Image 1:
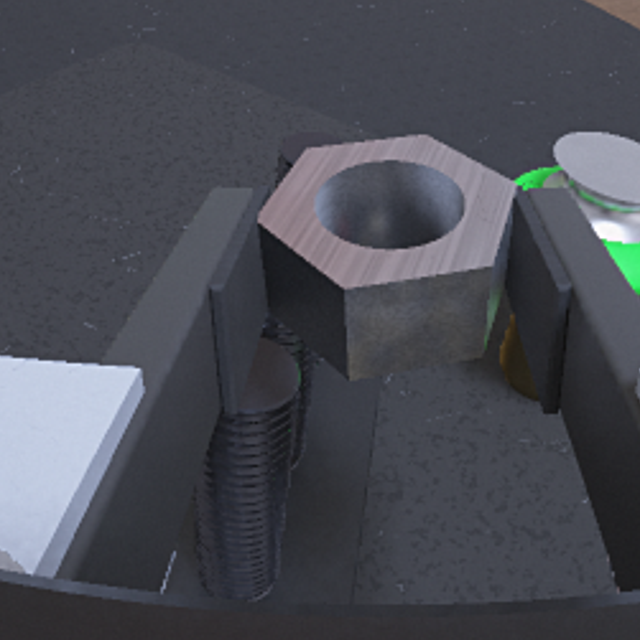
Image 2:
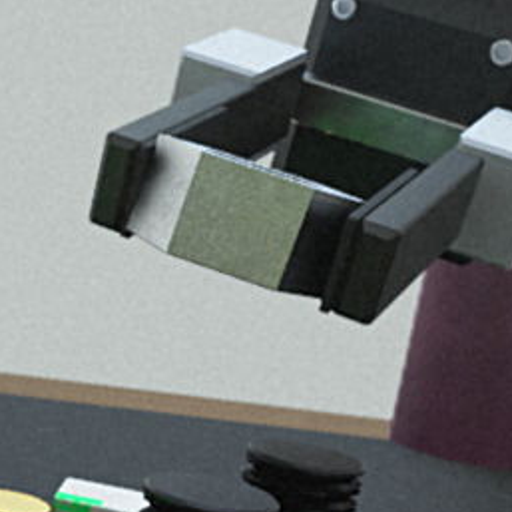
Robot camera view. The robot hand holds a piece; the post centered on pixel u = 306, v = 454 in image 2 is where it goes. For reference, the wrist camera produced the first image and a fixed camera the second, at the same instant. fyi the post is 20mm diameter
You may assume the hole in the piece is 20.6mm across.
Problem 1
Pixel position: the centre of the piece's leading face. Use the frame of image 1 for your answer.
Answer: (390, 293)
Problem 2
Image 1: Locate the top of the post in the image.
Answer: (246, 370)
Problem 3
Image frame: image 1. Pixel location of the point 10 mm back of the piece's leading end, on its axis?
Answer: (390, 241)
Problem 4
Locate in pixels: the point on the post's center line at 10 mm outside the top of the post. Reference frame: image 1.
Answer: (249, 330)
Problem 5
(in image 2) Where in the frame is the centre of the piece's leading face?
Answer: (228, 265)
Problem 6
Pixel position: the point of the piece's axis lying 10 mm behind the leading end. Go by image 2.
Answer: (248, 209)
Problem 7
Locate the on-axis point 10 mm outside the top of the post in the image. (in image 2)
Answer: (319, 395)
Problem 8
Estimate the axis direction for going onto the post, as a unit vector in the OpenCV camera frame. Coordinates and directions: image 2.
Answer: [-0.15, 0.96, 0.25]
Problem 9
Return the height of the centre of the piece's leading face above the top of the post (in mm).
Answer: 27
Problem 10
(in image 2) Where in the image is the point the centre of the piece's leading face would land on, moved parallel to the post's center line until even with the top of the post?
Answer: (198, 419)
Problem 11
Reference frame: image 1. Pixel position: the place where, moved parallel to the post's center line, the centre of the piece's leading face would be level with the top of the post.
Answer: (365, 410)
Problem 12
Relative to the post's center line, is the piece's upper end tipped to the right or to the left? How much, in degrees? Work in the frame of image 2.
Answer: 9° right
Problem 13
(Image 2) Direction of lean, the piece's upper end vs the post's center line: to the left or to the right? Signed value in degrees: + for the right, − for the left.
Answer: 9
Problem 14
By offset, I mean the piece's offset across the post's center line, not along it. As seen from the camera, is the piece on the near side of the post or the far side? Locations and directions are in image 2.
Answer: far
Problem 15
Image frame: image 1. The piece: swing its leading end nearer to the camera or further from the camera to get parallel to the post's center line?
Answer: Nearer
